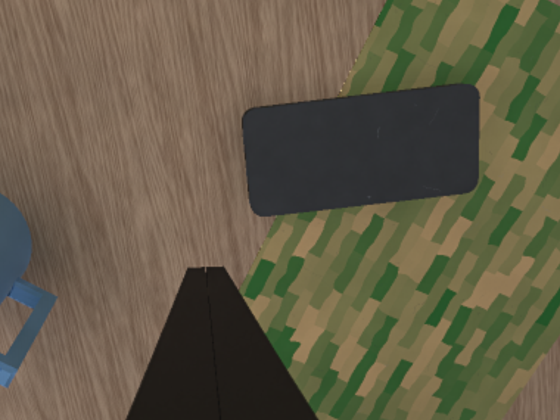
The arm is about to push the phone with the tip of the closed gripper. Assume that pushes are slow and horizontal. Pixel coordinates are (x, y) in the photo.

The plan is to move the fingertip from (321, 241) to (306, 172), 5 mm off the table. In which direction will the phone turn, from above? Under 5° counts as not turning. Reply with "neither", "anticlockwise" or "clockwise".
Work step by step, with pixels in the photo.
In the photo, it goes mostly up.
The center of mass is at (360, 150).
The push's line passes left of the center of mass.
Pushing up, left of the center of mass, turns it clockwise.
Answer: clockwise
